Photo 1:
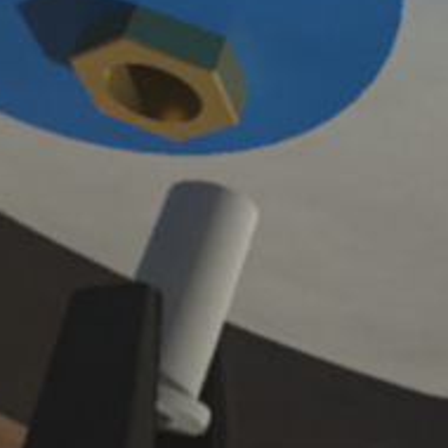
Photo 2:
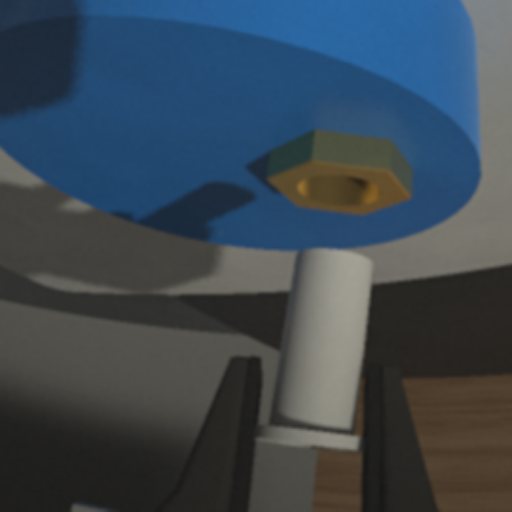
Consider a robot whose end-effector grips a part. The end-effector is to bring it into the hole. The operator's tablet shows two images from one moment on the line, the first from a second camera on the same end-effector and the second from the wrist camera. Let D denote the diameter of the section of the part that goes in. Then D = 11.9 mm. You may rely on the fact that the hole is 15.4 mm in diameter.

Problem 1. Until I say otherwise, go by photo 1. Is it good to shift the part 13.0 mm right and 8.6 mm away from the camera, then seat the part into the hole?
Not yet. That move goes the wrong way. Move the part 13.0 mm left and 8.6 mm away from the camera. Then push it straight in.
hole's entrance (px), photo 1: (152, 94)
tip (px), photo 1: (212, 204)
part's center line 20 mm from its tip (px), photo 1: (163, 337)
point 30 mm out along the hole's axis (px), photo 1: (80, 267)
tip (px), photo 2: (334, 260)
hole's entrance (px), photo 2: (339, 191)
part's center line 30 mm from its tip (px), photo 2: (308, 445)
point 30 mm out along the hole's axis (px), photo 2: (325, 347)
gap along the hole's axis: 18.4 mm
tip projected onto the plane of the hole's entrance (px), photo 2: (343, 157)
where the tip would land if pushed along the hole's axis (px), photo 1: (248, 93)
